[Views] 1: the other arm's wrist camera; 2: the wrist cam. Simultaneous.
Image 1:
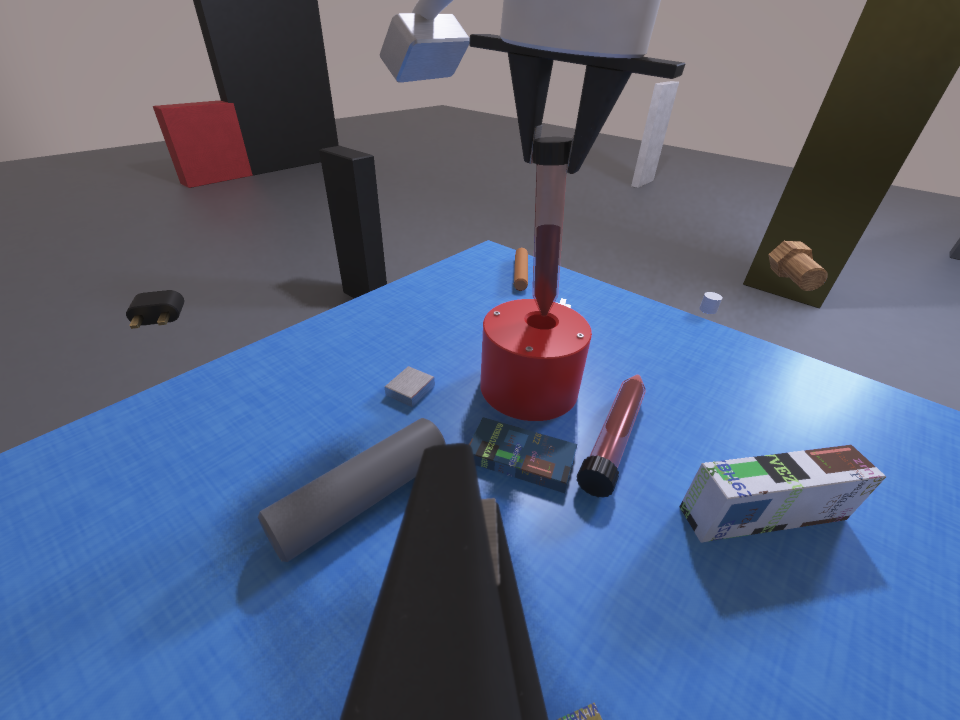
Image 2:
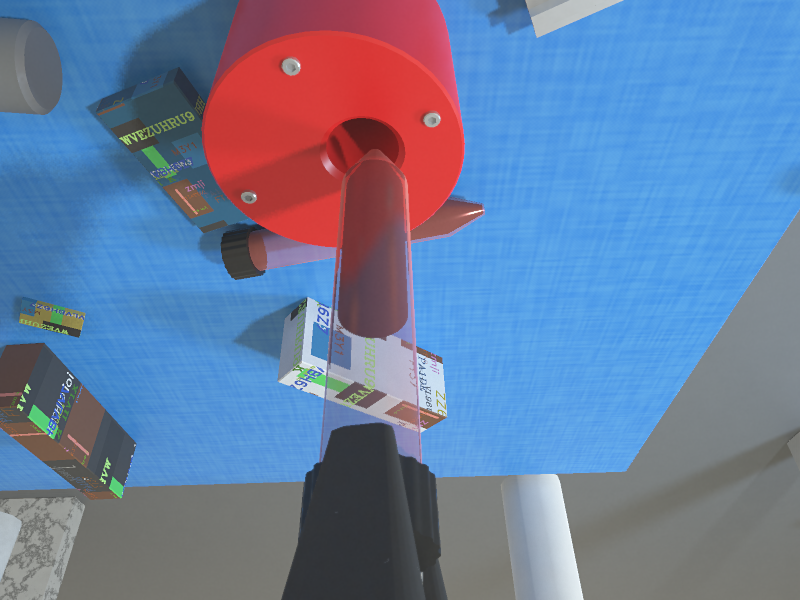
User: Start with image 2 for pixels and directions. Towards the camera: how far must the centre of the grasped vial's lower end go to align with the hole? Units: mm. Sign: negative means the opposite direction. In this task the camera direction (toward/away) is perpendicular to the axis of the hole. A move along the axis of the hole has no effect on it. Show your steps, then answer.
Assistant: Image 2: leading end at (375, 155), hole at (362, 153)
Image 1: leading end at (544, 315), hole at (541, 319)
Let g be the gap along the axis, d the offset away from image 2's camera, and s the offset to the right in image 2
s ≈ 3.9 mm
In image 2 it looks 0.6 mm out along the axis: 0.6 g + 0.8 d - 0.01 s = 0.6
In image 1 it looks 3.8 mm out along the axis: 0.85 g - 0.29 d + 0.44 s = 3.8
Solving: g = 2.2 mm, d = -0.8 mm
=> -0.8
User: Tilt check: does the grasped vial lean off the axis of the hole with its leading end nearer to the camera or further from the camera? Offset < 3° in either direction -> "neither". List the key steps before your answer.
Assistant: Leading end at (375, 155)
50 mm back along its center line: (373, 263)
If it were straight, that would be at (375, 275)
The difference has a component of 11.9 px nearer to the camera
At about 2.64 px/mm, that's 11.9 / 2.64 = 4.5 mm
Its tail end leans asin(4.5 / 50) = 5° that way, so its leading end points further from the camera
=> further
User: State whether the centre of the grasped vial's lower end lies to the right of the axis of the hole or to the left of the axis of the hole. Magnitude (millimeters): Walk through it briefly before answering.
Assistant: Leading end at (375, 155), hole at (362, 153)
Gap along the axis ≈ 2.1 mm
Pushed straight in, it lands at (375, 151)
Its miss has a component of 12.6 px to the right
Scale that way ≈ 3.2 px/mm
Offset = 12.6 / 3.2 = 3.9 mm
=> right, 3.9 mm
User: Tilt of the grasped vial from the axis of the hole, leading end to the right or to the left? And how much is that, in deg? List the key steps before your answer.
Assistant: Leading end at (375, 155)
50 mm back along its center line: (373, 263)
If it were straight, that would be at (375, 275)
The difference has a component of 1.7 px to the left
At about 3.92 px/mm, that's 1.7 / 3.92 = 0.4 mm
Its tail end leans asin(0.4 / 50) = 0° that way
=> 0°
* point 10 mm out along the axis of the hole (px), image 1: (543, 308)
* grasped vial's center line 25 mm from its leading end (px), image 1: (545, 285)
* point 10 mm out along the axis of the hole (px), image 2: (362, 173)
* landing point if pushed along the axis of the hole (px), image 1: (543, 317)
